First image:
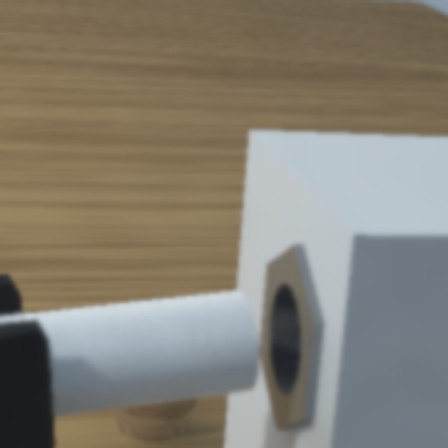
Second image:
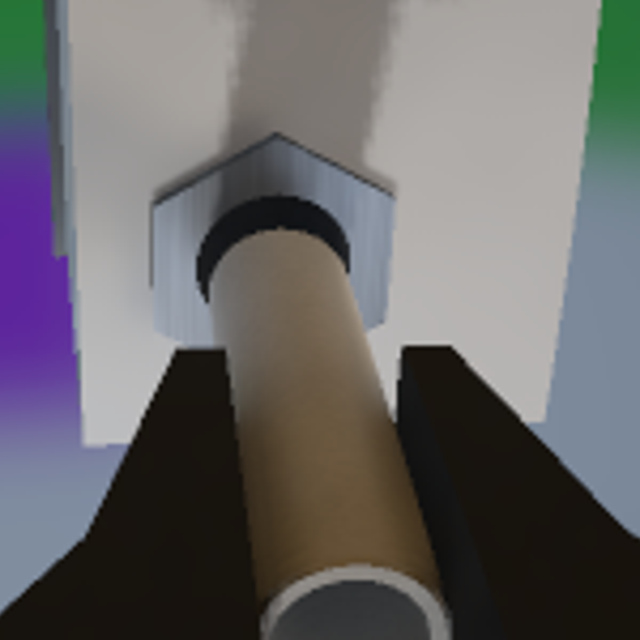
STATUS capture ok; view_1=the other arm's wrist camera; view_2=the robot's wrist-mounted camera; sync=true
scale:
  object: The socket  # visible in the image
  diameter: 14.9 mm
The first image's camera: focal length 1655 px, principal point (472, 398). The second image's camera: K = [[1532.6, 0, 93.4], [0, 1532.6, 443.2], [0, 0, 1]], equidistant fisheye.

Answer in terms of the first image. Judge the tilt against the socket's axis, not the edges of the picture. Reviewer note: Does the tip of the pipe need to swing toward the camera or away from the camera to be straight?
The tip needs to swing 2° toward the camera.
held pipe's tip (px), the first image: (243, 341)
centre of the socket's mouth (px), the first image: (284, 339)
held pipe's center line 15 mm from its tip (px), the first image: (129, 355)
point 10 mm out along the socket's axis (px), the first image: (210, 340)
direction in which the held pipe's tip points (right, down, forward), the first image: [0.90, -0.13, 0.41]
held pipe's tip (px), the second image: (279, 295)
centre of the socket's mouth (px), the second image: (274, 266)
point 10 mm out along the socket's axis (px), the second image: (291, 318)
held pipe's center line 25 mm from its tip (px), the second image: (306, 428)
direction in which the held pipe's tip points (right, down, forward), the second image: [0.02, -0.49, 0.87]
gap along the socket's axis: 5.7 mm
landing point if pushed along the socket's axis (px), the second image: (269, 266)
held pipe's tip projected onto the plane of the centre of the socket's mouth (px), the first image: (285, 340)
